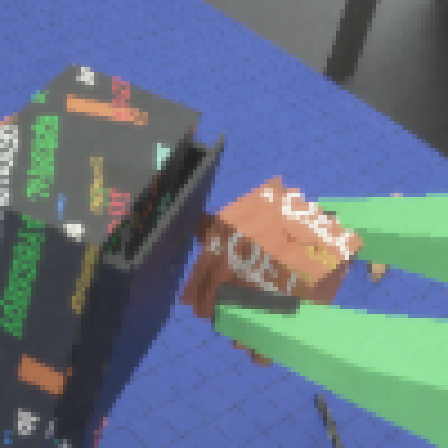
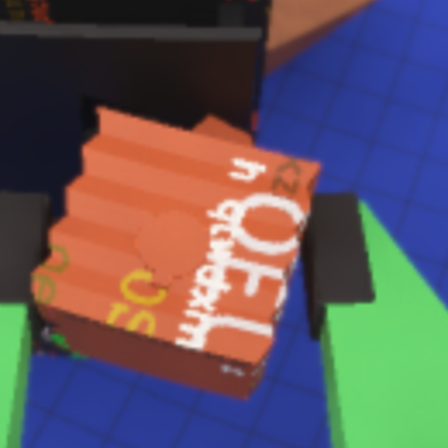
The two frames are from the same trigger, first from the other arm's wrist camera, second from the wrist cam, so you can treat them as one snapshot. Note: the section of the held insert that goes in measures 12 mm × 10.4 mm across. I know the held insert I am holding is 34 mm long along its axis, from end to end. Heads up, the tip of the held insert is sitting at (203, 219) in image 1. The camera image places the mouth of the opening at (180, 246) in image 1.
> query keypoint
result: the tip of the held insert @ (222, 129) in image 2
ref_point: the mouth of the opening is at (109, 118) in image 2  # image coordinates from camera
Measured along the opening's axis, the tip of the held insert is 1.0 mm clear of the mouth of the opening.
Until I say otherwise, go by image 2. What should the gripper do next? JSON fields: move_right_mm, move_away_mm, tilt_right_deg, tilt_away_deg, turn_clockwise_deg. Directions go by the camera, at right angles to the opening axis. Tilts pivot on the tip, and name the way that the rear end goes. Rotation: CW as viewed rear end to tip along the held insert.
{"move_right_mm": -15.6, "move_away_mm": -0.6, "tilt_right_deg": 16, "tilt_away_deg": -5, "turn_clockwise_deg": 0}
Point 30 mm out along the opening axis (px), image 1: (300, 300)
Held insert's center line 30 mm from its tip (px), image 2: (157, 327)
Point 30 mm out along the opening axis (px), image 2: (96, 319)
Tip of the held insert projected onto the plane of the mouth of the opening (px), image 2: (222, 123)
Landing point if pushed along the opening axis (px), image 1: (199, 217)
